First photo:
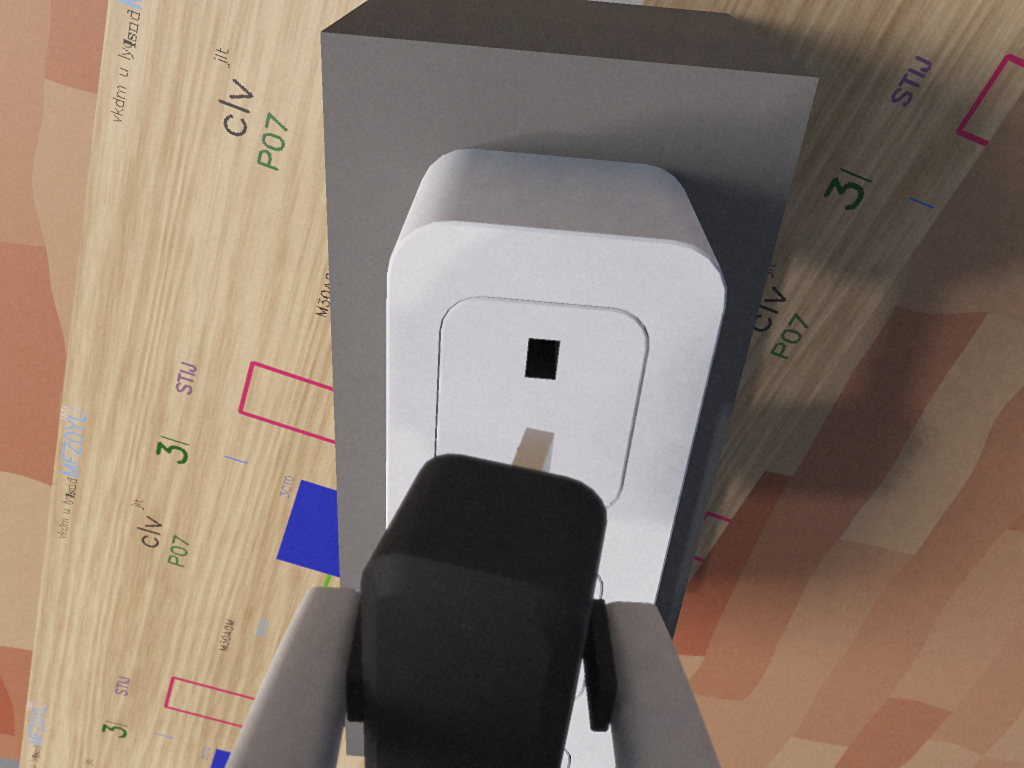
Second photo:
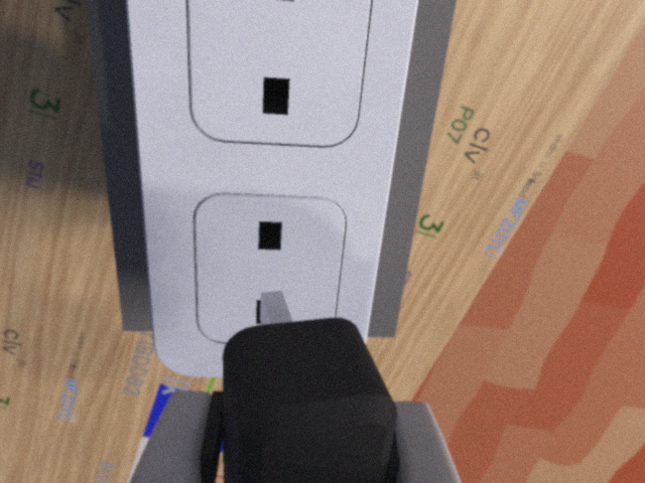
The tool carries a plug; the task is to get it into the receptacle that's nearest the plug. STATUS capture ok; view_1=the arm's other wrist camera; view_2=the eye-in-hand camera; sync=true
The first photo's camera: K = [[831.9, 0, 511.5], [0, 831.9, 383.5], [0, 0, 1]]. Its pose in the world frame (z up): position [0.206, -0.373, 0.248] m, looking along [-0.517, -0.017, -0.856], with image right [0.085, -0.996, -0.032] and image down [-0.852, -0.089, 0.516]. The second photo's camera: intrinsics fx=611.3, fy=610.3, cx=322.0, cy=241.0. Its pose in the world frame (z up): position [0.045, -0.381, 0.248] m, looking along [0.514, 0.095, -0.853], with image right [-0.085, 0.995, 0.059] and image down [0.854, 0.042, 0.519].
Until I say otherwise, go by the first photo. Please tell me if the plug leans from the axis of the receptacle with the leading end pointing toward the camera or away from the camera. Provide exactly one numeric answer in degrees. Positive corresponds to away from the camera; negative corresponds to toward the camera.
1
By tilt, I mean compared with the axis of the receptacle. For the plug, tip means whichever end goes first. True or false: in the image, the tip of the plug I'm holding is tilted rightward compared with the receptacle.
True
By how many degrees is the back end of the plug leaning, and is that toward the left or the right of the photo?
12°, toward the left.
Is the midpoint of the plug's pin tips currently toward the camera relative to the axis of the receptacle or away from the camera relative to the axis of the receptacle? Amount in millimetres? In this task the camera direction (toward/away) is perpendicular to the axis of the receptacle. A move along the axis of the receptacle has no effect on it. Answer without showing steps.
toward, 0.2 mm
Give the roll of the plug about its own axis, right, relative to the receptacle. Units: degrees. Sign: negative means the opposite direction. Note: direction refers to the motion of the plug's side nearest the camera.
0
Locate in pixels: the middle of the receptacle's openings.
(535, 414)
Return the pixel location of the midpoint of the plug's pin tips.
(531, 507)
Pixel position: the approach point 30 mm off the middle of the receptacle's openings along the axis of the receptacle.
(534, 530)
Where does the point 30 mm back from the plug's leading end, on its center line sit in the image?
(476, 666)
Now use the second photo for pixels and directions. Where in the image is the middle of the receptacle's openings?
(268, 275)
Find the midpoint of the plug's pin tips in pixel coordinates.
(268, 347)
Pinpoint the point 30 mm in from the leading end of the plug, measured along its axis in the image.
(303, 467)
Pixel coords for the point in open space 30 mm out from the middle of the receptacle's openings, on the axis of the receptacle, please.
(265, 362)
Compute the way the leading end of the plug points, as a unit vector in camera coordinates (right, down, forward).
[-0.26, -0.51, 0.82]
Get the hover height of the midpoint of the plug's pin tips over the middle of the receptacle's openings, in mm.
25.2 mm
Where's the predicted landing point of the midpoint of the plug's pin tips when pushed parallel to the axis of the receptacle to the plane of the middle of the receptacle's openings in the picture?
(270, 276)
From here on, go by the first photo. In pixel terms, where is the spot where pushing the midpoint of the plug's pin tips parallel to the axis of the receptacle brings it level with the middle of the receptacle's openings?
(533, 413)
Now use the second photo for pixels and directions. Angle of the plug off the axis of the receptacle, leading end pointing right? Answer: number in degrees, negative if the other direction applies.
-12
